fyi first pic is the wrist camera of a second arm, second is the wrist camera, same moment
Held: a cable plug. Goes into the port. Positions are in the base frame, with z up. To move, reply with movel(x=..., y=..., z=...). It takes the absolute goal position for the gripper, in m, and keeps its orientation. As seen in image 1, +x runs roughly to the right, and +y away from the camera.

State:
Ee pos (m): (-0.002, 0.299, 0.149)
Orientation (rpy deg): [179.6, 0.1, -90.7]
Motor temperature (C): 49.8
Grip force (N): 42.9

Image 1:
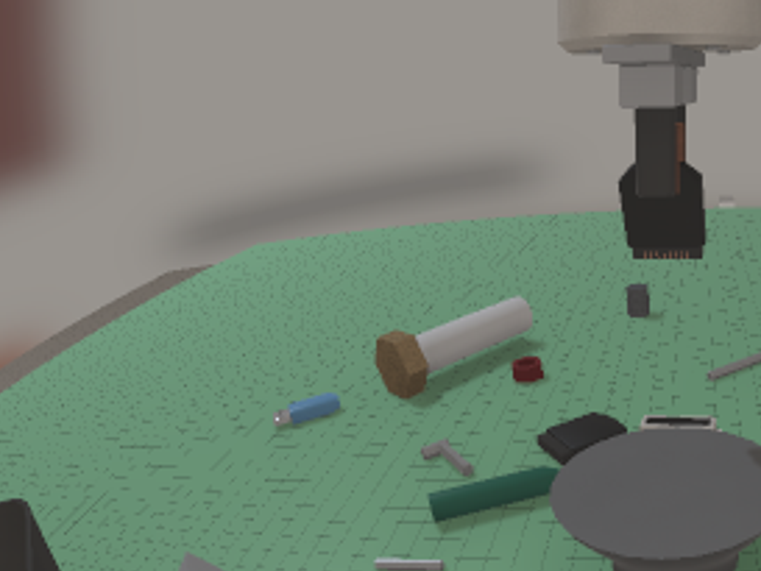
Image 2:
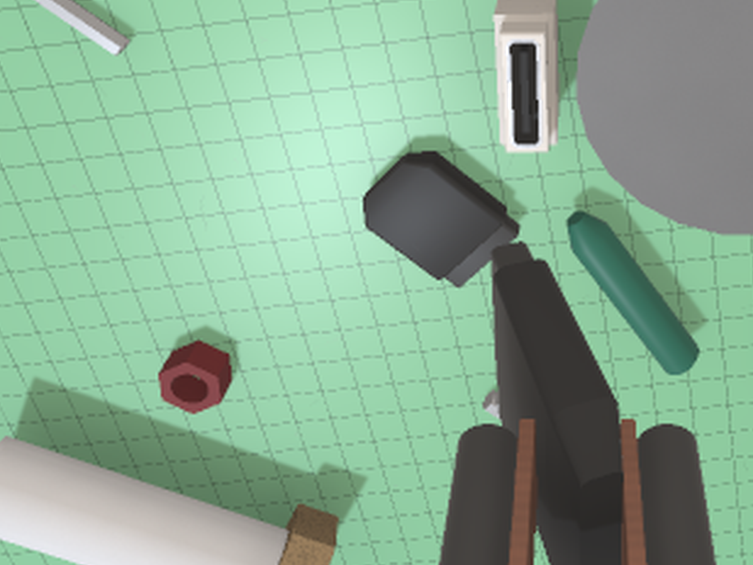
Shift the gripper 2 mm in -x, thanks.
movel(x=-0.004, y=0.299, z=0.149)
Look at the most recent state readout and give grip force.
42.9 N
